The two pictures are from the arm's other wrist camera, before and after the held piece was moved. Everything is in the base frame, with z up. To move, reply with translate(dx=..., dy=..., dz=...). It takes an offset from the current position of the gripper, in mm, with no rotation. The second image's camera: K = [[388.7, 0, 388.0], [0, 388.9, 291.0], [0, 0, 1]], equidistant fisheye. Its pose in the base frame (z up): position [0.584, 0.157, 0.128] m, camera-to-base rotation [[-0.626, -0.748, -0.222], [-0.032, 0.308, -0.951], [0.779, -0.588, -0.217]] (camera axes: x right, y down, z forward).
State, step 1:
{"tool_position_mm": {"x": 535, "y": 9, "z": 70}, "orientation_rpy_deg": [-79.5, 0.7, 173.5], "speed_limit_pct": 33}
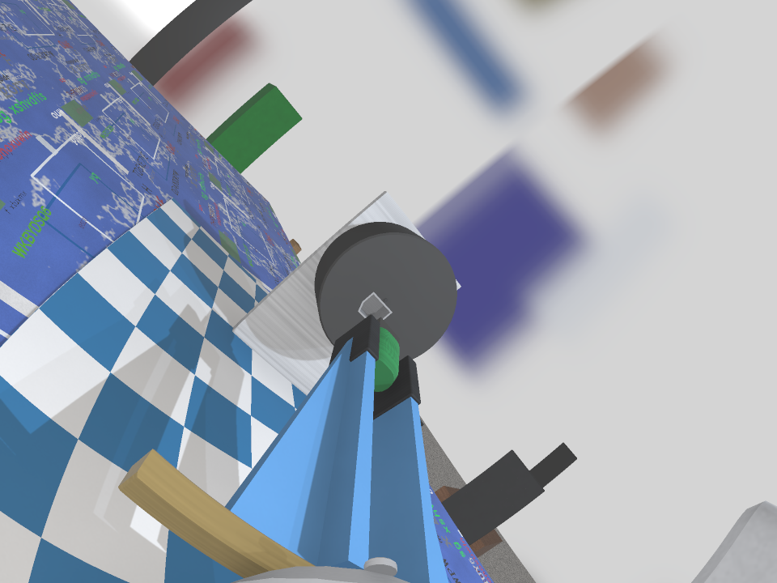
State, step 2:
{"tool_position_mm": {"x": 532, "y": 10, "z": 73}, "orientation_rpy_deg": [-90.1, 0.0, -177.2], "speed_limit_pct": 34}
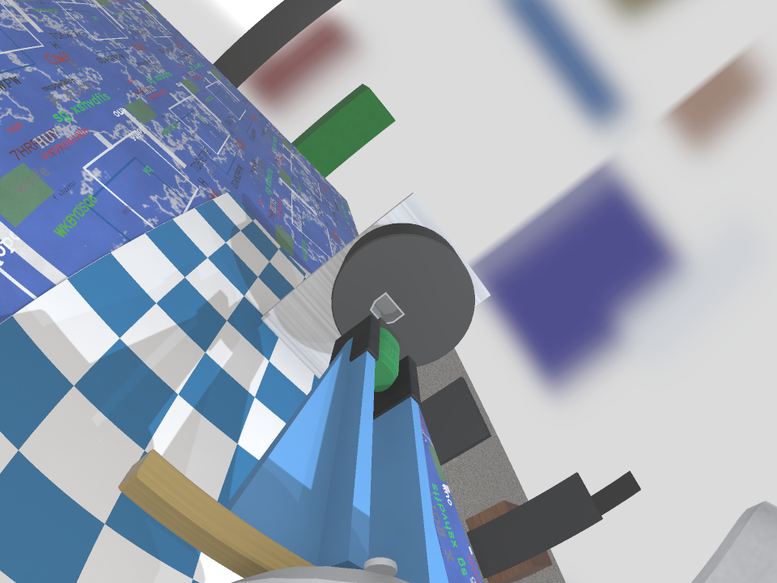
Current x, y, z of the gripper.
{"x": 532, "y": 10, "z": 73}
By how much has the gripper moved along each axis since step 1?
{"x": -3, "y": 1, "z": 3}
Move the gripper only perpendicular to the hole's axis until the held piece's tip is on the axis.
translate(dx=0, dy=0, dz=2)
